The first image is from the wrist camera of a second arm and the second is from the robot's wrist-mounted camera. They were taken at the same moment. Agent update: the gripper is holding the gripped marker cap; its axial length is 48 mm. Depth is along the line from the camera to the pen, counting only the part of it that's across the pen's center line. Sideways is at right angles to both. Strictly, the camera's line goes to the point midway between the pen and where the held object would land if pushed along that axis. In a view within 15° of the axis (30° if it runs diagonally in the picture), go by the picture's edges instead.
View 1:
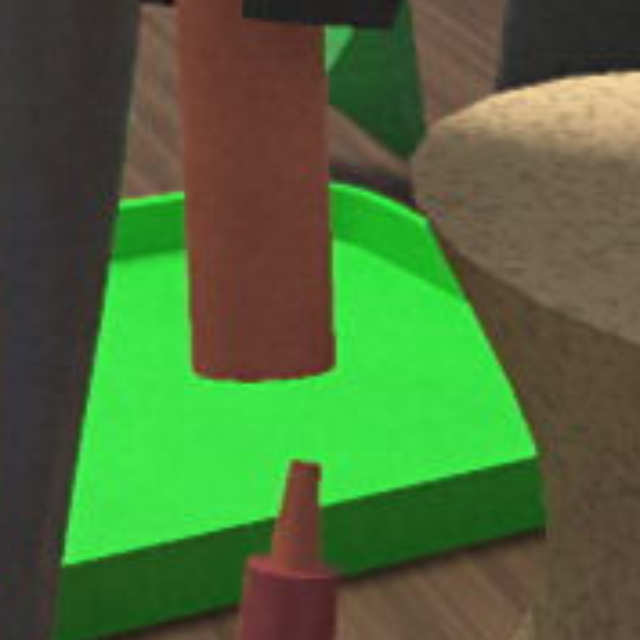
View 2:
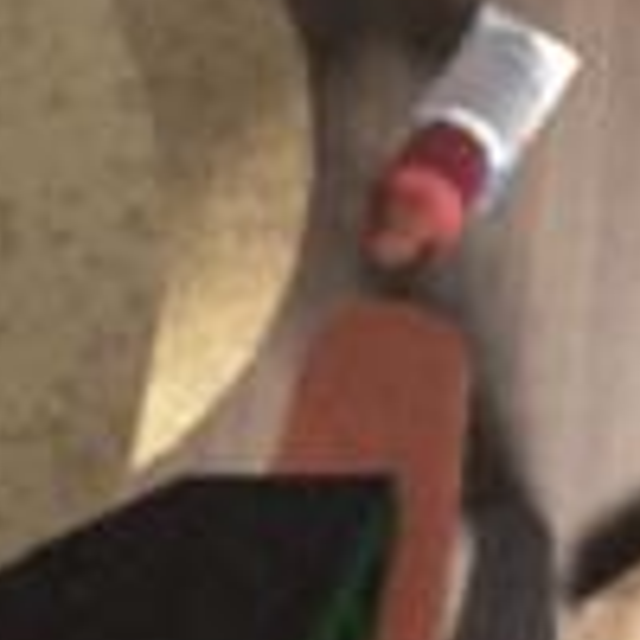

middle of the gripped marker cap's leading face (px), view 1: (263, 370)
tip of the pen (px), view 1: (305, 463)
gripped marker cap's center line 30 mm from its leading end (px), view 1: (251, 69)
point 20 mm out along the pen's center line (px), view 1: (328, 261)
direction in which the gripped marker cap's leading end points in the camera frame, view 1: [0.05, 0.99, 0.13]
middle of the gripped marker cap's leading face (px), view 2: (386, 374)
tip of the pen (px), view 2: (391, 250)
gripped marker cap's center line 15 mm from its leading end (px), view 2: (367, 466)
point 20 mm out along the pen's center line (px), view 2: (333, 339)
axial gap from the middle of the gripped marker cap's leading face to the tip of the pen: 7.5 mm
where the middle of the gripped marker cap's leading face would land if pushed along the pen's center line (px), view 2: (404, 339)
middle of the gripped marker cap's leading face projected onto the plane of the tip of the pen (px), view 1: (255, 443)

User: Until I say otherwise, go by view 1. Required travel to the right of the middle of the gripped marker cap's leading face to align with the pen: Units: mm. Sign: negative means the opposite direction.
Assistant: 5.1

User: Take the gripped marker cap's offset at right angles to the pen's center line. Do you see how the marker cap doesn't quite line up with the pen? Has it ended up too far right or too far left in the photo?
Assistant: It's ended up too far left.

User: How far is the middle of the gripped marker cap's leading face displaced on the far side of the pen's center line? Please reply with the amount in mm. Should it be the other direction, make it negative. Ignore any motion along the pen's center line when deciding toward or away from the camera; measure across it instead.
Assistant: 7.1

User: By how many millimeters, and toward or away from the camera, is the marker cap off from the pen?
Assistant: 7.1 mm away from the camera.

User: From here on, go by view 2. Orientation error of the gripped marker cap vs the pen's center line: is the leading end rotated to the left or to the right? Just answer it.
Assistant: left

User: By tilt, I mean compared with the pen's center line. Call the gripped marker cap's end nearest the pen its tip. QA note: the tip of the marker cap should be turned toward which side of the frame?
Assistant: Right
